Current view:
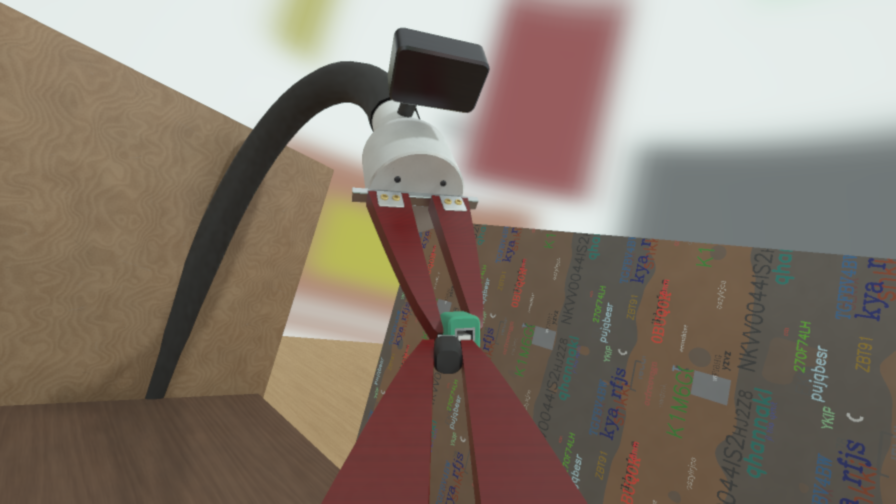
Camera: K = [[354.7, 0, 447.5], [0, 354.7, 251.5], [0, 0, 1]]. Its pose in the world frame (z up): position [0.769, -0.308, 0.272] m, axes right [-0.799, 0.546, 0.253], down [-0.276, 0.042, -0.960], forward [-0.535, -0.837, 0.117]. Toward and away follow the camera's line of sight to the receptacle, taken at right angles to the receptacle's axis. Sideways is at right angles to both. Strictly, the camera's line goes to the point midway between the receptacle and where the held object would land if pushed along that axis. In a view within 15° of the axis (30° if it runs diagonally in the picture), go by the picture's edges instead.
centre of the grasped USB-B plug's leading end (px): (446, 342)
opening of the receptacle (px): (464, 338)
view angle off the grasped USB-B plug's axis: 12 degrees
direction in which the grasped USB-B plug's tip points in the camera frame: [-0.02, 0.05, 1.00]
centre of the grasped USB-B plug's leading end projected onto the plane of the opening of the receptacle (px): (445, 342)
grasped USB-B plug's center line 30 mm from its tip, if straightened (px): (471, 359)

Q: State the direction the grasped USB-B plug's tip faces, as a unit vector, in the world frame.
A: [-0.53, -0.85, 0.06]

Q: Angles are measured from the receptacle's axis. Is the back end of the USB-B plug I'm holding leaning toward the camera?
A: Yes.

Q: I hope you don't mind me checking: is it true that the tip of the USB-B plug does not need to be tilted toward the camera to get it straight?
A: No

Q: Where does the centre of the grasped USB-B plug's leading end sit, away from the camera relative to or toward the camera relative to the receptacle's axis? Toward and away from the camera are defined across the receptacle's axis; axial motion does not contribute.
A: toward

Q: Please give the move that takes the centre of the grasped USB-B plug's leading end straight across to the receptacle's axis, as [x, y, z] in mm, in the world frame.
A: [-9.1, 2.3, 3.8]

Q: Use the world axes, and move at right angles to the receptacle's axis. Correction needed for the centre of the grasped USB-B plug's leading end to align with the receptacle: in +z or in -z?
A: +z
